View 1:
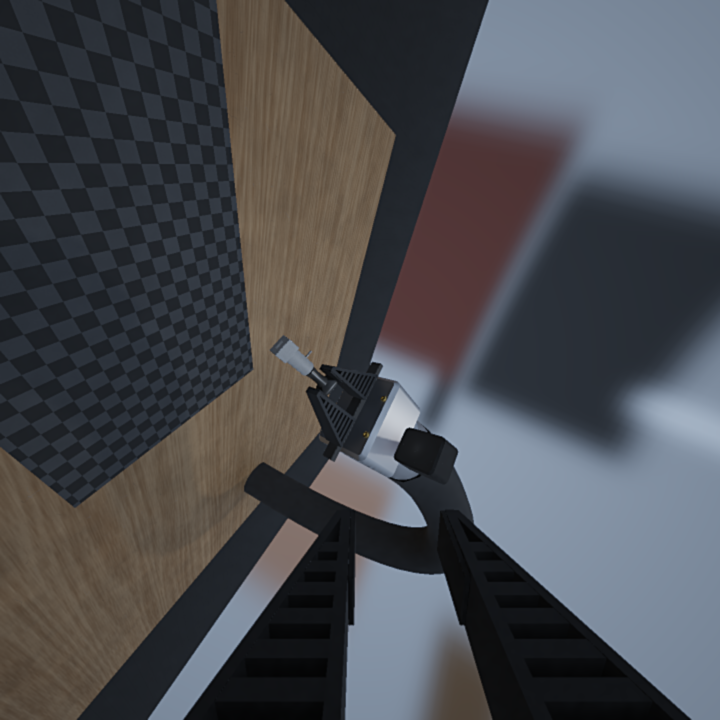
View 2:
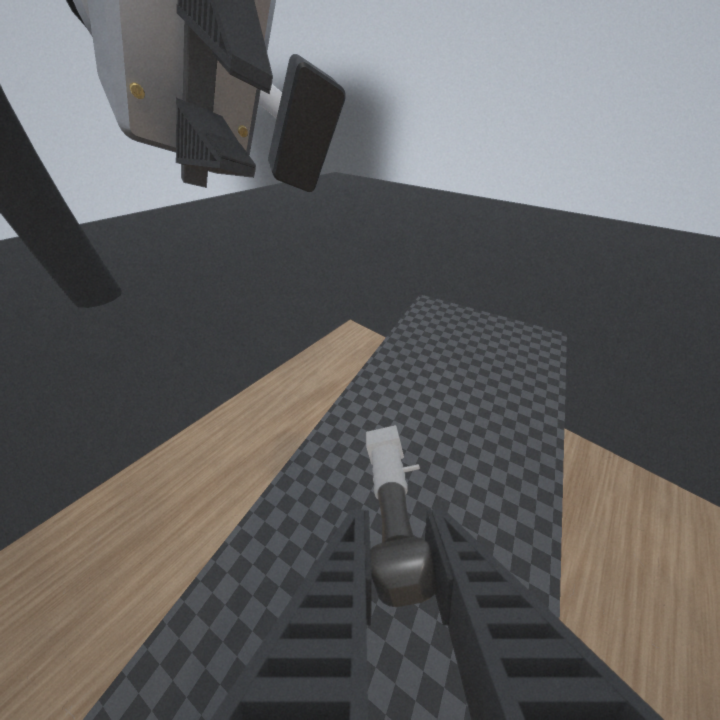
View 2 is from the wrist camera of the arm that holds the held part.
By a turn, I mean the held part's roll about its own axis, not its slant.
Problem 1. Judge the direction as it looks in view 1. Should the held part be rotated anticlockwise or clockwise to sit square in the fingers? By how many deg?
14 deg anticlockwise
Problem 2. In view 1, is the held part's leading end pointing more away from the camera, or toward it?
toward
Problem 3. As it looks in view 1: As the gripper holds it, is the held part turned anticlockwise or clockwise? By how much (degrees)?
14 deg clockwise
